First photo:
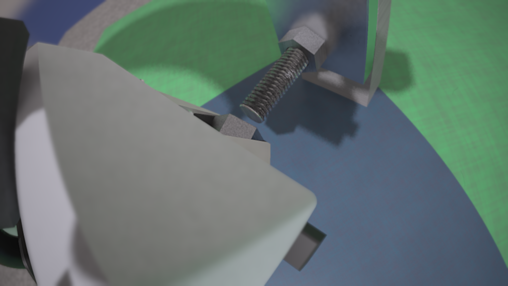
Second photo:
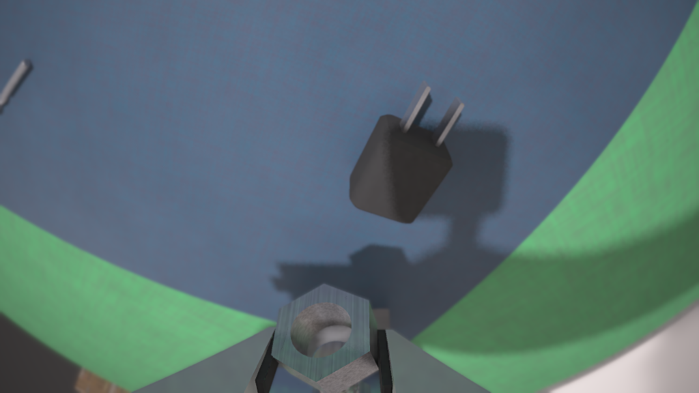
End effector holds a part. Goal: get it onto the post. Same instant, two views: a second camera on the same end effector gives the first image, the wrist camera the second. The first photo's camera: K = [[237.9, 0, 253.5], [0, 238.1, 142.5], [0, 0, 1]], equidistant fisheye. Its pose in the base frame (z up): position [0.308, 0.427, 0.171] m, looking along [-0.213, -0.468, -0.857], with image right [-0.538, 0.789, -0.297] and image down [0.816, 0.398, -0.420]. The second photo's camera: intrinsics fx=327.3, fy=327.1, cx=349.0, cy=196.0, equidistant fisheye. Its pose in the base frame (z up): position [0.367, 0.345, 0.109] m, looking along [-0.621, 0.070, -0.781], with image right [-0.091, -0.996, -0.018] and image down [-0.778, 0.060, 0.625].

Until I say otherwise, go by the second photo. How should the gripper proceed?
Tilt the part's back end 12 degrees right, pivoting on its leading end. Then guide it straight on.
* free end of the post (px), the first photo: (250, 114)
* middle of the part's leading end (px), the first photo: (240, 127)
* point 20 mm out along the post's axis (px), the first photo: (227, 143)
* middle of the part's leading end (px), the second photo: (334, 349)
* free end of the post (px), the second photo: (335, 361)
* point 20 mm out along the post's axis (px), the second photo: (332, 333)
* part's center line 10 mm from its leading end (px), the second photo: (324, 334)
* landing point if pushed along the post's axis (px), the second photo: (335, 361)
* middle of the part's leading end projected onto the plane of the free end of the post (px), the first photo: (250, 114)

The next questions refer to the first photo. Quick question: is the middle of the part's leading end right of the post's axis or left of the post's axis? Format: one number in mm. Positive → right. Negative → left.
0

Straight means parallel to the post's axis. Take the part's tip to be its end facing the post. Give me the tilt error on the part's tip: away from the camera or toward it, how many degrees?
Away from the camera, 7°

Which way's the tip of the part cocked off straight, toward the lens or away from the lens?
Away
